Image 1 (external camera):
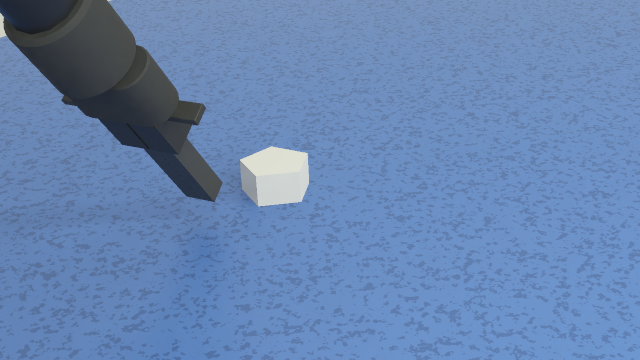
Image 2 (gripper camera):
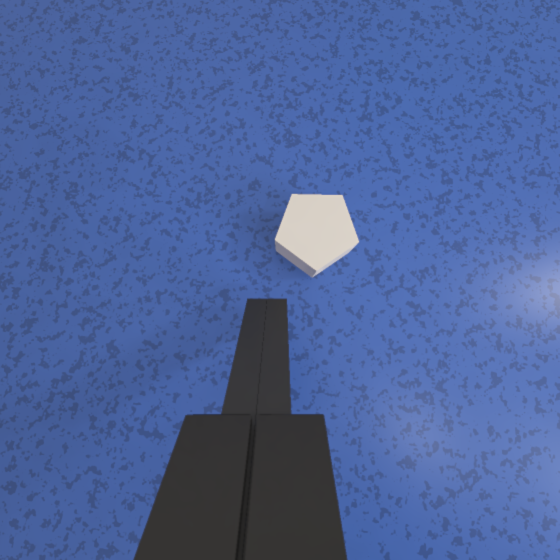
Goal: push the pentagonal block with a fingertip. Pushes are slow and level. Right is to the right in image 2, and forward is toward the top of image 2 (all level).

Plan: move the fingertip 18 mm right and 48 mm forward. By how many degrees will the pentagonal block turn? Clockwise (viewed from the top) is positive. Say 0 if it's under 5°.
8
